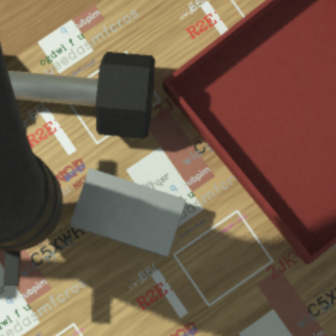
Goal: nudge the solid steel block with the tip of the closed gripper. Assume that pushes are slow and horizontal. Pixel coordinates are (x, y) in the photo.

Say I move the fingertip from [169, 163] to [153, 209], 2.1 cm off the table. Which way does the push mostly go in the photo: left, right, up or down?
down

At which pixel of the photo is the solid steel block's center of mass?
[128, 213]

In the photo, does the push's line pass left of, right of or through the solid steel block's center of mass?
Right of it

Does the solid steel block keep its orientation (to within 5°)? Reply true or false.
false
